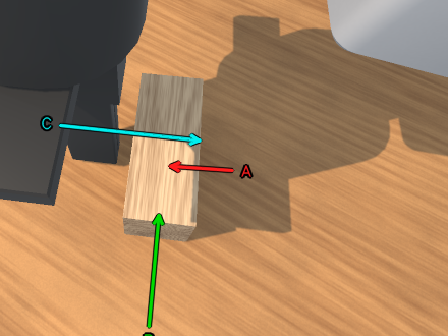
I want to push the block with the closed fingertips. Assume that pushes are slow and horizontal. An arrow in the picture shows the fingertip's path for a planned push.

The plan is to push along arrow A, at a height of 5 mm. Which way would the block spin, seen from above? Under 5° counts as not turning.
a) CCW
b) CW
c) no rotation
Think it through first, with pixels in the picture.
The push goes from (232, 170) to (170, 166).
In the picture, it goes mostly left.
The center of mass is at (163, 156). Projected to the push's height, it's at (162, 165).
The push's line passes through the center of mass.
Pushing left, through the center of mass, slides it with almost no turn.
Answer: c
